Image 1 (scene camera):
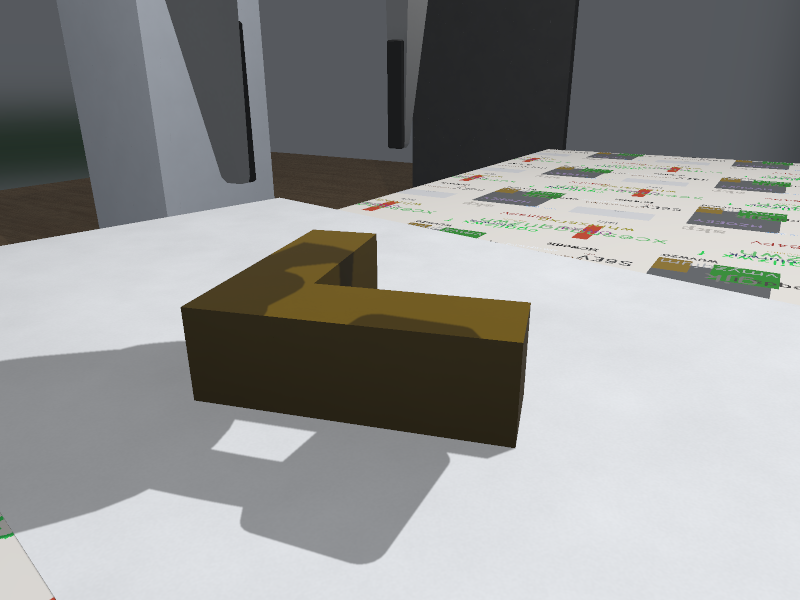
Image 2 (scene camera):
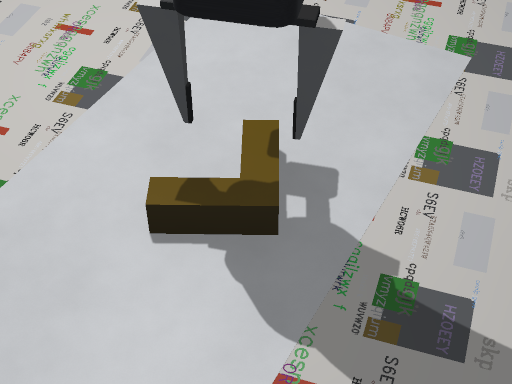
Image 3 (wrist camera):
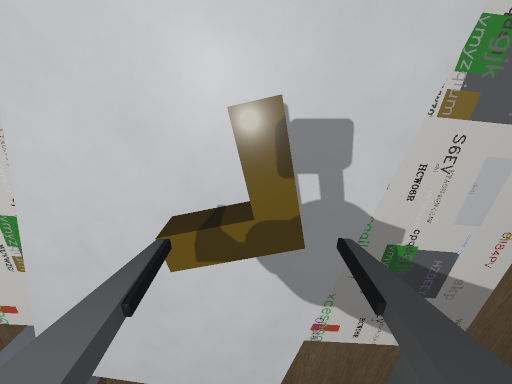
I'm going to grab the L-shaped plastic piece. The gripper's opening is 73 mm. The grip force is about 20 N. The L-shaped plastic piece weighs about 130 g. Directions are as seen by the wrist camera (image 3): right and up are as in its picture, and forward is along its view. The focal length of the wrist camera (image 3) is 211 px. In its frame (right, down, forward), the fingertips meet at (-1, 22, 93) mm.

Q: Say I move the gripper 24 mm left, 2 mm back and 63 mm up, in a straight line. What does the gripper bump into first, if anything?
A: Nothing
